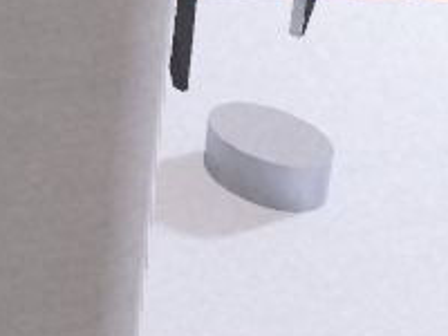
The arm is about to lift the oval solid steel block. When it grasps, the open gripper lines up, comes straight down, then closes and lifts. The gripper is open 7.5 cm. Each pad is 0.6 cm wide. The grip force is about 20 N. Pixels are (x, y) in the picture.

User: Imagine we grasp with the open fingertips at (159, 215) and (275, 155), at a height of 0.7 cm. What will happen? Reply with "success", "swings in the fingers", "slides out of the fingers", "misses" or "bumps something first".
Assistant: bumps something first
